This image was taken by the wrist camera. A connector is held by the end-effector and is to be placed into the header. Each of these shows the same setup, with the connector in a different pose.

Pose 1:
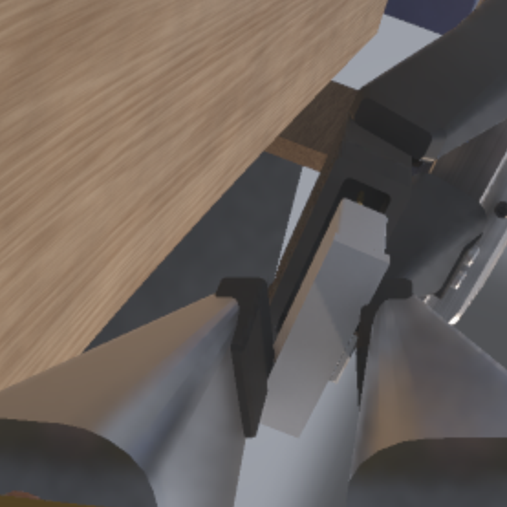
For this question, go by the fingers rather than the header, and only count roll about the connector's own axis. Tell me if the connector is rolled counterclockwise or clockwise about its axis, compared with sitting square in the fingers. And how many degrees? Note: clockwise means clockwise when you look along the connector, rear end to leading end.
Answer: clockwise, 26°
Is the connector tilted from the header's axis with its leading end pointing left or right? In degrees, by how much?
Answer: 0°
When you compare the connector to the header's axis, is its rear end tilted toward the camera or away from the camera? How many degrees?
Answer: 0°
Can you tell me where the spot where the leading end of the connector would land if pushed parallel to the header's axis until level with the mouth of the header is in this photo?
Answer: (329, 267)

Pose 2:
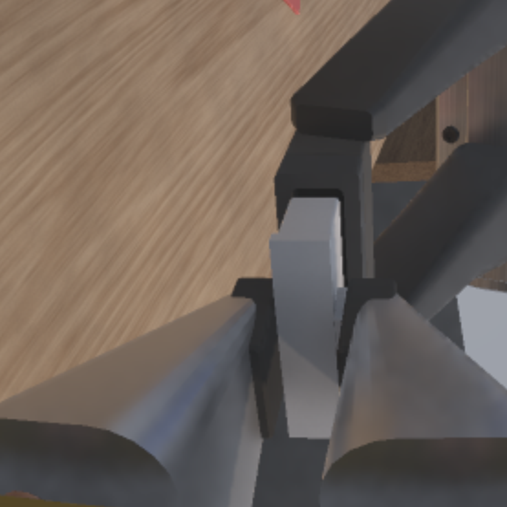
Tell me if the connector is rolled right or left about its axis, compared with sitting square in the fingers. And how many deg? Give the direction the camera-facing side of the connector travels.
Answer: 0°
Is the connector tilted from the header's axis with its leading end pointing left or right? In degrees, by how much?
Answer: 0°
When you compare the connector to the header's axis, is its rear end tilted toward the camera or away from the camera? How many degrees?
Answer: 0°
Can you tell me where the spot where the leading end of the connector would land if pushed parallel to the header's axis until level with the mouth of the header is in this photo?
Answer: (322, 279)

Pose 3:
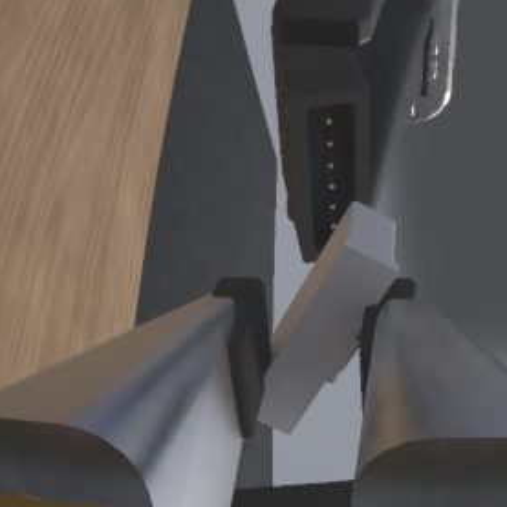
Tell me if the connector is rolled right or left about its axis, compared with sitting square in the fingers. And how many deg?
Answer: right, 31°
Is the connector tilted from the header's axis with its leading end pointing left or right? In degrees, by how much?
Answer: right, 13°
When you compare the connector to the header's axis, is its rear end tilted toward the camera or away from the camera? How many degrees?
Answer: toward, 18°
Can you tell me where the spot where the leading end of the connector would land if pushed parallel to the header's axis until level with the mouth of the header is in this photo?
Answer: (303, 199)

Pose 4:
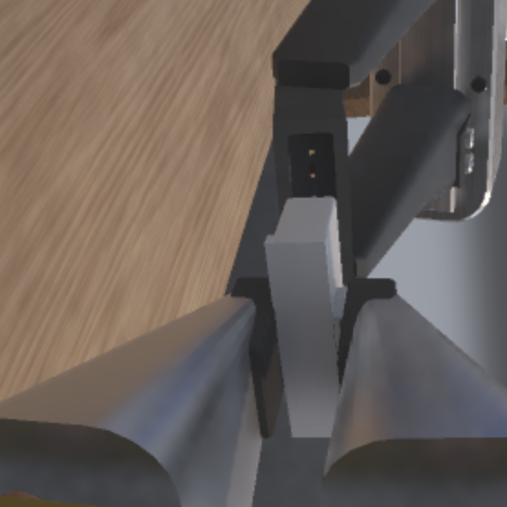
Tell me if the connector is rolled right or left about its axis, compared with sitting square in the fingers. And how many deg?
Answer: left, 2°
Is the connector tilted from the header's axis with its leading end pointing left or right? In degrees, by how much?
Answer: right, 8°
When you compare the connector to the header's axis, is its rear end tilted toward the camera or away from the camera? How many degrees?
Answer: toward, 4°
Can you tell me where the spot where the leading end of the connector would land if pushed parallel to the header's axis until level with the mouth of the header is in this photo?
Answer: (315, 214)

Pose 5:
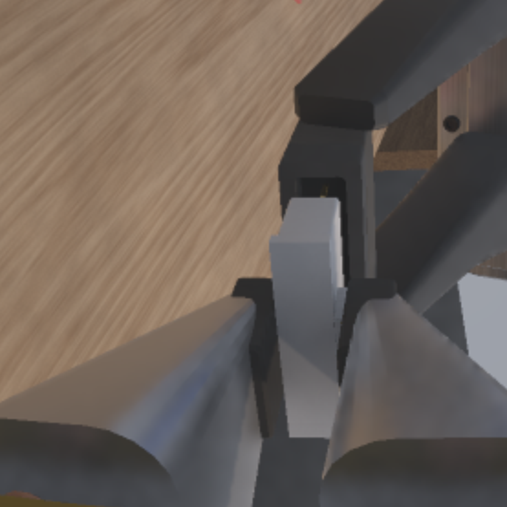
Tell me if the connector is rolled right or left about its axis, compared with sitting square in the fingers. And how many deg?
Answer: 0°
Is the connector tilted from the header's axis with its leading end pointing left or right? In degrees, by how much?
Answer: 0°
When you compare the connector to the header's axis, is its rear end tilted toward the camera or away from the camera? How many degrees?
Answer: 0°
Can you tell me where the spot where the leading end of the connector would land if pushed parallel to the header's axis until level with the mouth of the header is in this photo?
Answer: (324, 268)
